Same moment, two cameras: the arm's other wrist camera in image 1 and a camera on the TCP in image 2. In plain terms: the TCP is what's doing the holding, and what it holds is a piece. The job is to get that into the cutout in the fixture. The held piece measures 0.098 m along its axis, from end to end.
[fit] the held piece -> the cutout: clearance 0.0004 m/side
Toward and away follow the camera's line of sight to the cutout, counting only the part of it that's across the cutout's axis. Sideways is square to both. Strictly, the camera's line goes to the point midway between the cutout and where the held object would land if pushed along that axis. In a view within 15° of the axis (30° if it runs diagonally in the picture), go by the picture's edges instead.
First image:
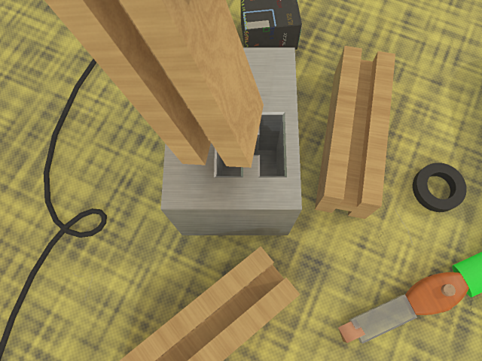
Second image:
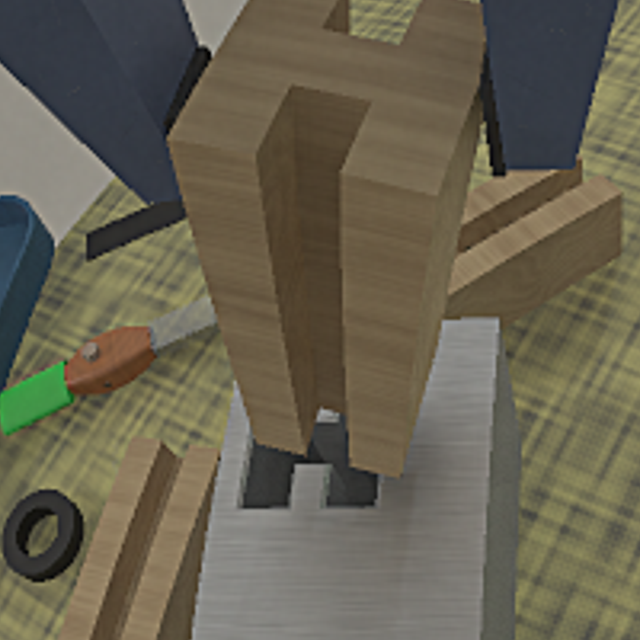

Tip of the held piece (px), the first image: [223, 134]
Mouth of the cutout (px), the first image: [250, 143]
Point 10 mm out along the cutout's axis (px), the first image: [250, 135]
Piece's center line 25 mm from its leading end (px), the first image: [203, 99]
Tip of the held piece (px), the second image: [348, 393]
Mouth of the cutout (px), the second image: [315, 441]
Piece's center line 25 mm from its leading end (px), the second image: [346, 340]
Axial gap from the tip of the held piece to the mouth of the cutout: 16.2 mm
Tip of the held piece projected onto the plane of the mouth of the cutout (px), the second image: [366, 430]
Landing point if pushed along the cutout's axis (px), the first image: [225, 148]
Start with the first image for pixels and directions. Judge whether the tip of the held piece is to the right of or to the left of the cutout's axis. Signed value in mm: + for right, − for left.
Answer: -12.1
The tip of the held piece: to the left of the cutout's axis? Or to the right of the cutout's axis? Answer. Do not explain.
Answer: Left
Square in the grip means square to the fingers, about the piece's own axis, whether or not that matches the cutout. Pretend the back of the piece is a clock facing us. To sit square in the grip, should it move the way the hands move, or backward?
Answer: It should move backward, 11°.
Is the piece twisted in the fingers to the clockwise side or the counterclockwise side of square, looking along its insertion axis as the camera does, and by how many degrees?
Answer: the clockwise side, 11 degrees
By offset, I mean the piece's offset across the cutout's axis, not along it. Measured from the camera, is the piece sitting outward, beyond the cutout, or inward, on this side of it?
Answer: Inward
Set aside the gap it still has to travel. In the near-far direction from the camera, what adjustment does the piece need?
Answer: Move it farther from the camera.
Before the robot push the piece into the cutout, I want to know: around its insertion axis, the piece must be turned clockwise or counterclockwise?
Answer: Counterclockwise
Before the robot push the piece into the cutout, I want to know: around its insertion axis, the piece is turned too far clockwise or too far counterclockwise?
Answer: Too far clockwise
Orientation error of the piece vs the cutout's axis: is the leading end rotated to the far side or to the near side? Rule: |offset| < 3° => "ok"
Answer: Near side
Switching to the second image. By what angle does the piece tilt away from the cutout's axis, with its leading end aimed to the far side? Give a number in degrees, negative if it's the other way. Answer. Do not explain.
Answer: 14
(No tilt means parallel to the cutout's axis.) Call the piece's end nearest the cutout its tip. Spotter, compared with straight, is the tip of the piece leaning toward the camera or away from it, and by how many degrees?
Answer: Away from the camera, 14°
